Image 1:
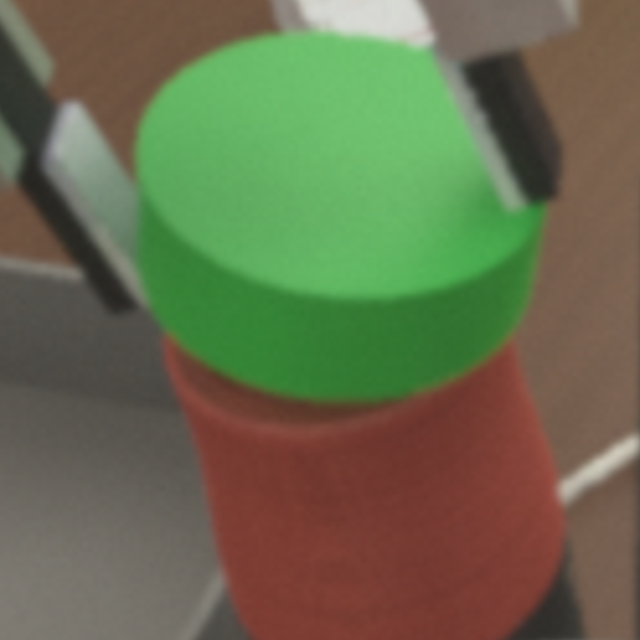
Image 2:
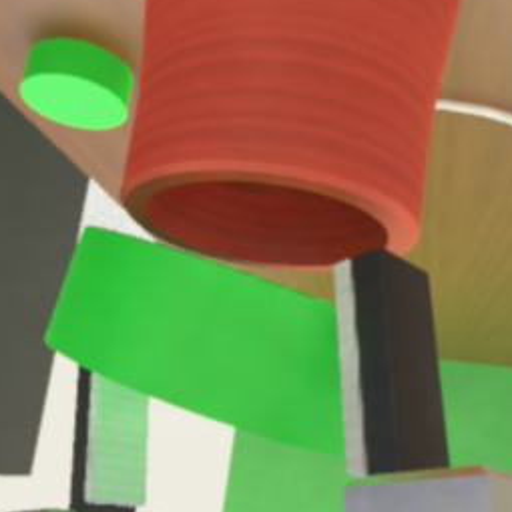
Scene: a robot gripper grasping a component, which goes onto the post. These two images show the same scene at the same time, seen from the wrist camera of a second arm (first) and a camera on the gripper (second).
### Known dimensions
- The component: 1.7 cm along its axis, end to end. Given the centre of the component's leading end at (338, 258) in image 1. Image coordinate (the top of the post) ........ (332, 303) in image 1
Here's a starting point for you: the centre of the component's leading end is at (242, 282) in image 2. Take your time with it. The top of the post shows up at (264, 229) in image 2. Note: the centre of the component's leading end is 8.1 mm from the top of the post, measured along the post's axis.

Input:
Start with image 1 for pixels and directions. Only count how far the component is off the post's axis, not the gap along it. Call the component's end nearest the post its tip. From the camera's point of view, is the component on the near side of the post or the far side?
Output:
The near side.

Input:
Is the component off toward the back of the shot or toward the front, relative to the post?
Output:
Toward the front

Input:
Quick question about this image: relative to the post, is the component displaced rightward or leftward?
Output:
It's displaced rightward.

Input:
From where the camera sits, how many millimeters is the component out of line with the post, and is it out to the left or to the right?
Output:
2.2 mm, to the right

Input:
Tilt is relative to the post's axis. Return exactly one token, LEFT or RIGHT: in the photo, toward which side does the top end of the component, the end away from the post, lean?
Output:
RIGHT

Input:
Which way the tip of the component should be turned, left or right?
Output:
It should be turned to the right.

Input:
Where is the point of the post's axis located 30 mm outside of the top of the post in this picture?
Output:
(283, 122)

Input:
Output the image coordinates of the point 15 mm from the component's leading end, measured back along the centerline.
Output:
(348, 168)

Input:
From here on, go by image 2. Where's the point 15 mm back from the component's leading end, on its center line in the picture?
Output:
(208, 377)

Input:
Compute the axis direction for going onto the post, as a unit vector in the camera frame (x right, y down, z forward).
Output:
[0.16, -0.97, 0.17]

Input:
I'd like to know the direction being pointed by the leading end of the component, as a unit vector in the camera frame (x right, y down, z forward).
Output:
[0.33, -0.94, -0.03]

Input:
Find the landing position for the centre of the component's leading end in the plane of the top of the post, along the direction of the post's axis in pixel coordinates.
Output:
(250, 230)

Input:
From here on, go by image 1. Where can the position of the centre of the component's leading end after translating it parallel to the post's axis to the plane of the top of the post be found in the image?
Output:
(350, 304)
